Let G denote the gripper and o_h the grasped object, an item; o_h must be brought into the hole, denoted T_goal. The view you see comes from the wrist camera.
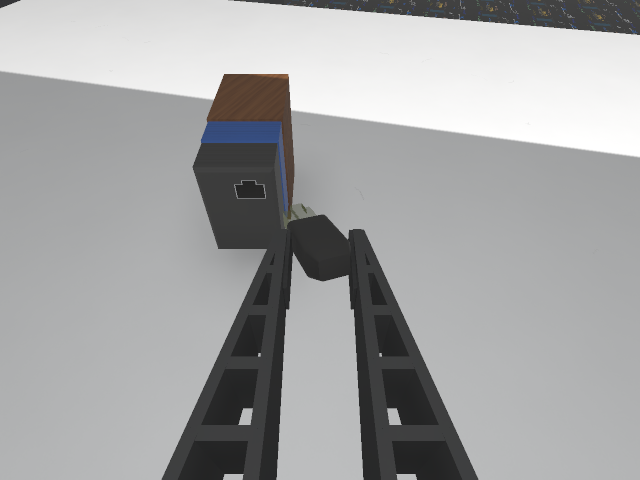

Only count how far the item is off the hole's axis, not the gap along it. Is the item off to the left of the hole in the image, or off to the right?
It's off to the right.
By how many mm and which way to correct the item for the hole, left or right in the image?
21 mm left
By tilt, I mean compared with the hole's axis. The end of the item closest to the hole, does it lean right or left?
It leans left.
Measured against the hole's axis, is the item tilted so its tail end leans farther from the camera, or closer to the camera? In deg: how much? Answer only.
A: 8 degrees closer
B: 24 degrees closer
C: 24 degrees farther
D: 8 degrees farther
B
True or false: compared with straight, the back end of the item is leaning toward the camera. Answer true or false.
true
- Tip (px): (296, 216)
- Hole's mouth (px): (250, 191)
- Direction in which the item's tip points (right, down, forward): [-0.34, -0.44, 0.83]
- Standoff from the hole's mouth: 14 mm
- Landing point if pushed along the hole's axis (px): (297, 194)
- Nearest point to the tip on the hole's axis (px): (246, 213)
